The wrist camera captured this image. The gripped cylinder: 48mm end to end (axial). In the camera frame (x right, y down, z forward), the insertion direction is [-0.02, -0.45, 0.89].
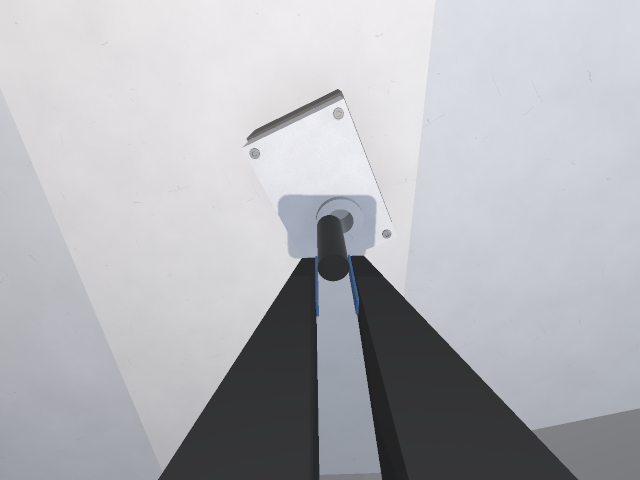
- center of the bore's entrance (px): (340,221)
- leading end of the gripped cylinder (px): (329,226)
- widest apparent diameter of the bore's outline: 27 px
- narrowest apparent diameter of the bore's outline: 24 px
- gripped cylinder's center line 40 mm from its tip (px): (332,259)
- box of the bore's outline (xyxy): [326, 209, 353, 234]
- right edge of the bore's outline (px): (353,220)
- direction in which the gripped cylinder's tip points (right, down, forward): [-0.02, -0.45, 0.89]
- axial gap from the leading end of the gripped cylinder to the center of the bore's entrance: 3 mm
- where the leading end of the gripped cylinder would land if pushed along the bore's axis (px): (329,224)

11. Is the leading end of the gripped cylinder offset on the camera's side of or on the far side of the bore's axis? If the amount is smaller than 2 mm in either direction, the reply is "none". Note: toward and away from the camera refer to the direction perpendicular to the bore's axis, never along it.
none

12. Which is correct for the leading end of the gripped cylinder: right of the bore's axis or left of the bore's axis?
left

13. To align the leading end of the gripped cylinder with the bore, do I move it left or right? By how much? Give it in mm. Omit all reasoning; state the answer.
right, 7 mm
